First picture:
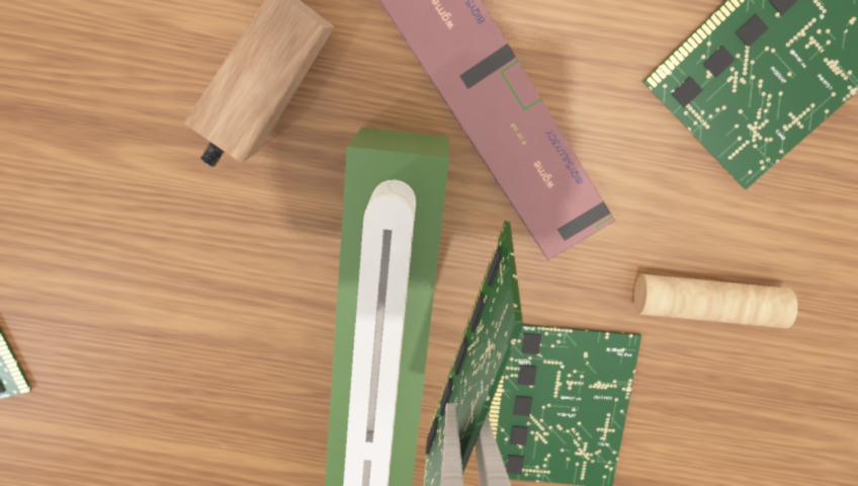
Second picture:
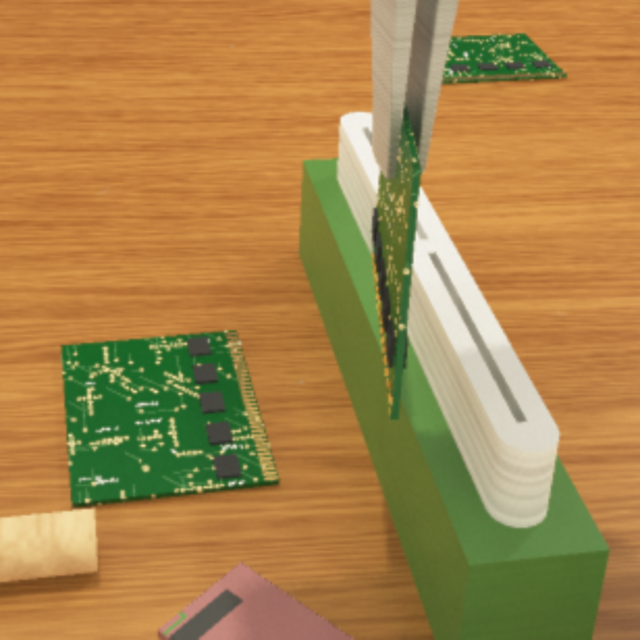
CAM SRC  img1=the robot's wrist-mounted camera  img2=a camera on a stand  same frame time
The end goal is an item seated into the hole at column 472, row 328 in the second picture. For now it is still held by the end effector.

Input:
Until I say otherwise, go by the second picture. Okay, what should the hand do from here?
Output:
Tilt the item's back end 5 deg toward the camera, pivoting on its leading end. Twist it 11 deg counterclockwise, as seen from its back end. Move the item 20.7 mm right and 18.9 mm away from the camera. Then push it straight in.
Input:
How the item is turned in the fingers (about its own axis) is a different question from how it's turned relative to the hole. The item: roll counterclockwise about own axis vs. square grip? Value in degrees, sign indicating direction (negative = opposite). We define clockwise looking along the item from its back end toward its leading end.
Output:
-16
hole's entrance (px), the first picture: (377, 341)
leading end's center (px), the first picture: (467, 330)
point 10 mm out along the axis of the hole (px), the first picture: (374, 357)
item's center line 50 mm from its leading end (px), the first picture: (464, 444)
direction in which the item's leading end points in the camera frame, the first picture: [0.06, -0.39, 0.92]
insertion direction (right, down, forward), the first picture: [0.03, -0.32, 0.95]
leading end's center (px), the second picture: (383, 332)
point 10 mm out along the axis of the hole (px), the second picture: (476, 294)
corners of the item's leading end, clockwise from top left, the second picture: (372, 264), (378, 264), (397, 416), (390, 416)
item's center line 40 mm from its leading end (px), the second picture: (397, 172)
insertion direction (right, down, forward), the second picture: [-0.04, 0.90, 0.44]
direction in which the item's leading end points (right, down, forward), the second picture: [-0.05, 0.93, 0.36]
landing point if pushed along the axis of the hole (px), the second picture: (380, 363)
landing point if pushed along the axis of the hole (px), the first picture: (466, 317)
